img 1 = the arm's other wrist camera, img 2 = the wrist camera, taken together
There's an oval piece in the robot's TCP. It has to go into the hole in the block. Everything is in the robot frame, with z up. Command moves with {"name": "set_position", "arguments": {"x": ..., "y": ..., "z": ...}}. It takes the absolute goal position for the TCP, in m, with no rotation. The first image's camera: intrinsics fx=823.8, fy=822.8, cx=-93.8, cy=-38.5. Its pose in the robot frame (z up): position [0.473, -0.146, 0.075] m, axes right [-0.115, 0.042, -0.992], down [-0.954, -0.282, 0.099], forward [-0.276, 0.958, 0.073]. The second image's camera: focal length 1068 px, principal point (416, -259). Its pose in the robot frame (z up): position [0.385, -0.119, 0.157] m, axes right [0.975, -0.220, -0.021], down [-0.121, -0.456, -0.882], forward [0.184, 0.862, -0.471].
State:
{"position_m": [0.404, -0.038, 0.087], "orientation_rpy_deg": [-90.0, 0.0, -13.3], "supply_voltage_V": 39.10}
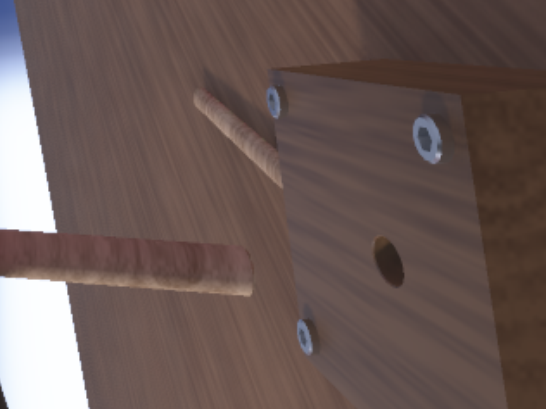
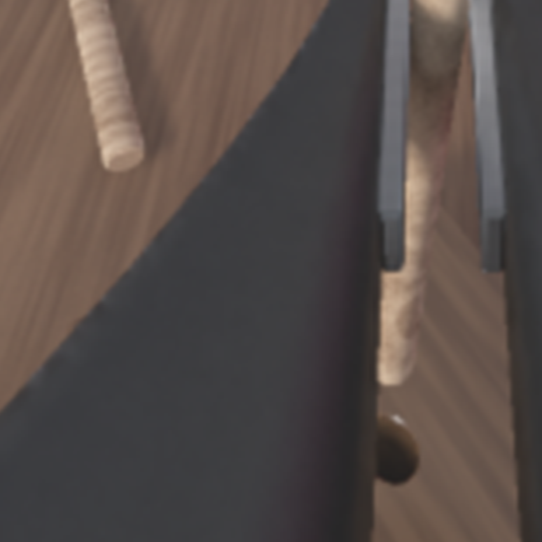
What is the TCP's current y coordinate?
-0.038 m

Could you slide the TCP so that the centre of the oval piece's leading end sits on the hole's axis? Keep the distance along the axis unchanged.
{"name": "set_position", "arguments": {"x": 0.403, "y": -0.037, "z": 0.087}}
